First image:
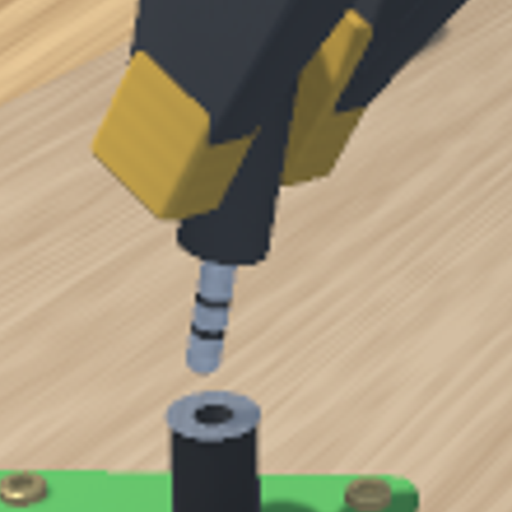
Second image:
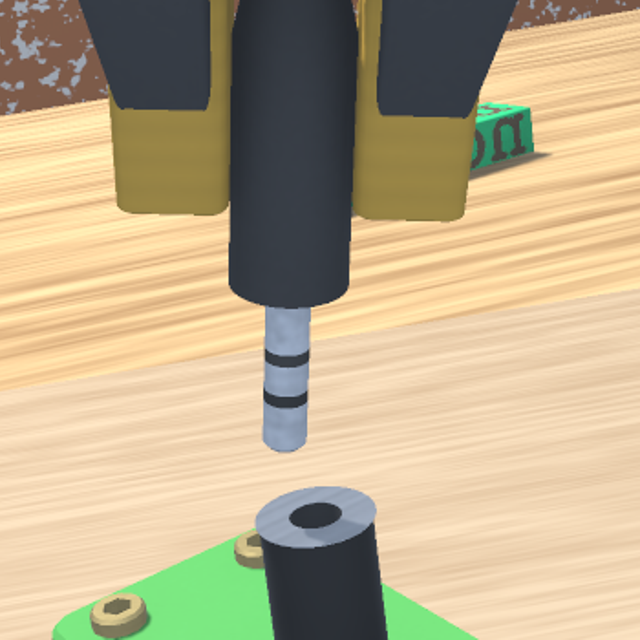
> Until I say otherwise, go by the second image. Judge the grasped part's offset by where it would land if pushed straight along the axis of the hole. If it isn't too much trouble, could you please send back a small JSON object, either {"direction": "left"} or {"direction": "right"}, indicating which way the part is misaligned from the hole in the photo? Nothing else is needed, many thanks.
{"direction": "left"}

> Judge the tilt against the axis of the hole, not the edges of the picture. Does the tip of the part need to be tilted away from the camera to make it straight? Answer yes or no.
no

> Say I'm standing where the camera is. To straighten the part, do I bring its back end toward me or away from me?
Away

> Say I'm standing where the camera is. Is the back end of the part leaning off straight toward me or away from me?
Toward

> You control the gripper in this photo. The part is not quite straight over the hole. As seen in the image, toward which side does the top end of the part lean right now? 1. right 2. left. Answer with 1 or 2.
1

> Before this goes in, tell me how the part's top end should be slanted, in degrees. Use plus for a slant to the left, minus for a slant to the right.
+8°

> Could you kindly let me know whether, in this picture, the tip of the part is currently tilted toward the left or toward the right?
The tip is tilted toward the left.
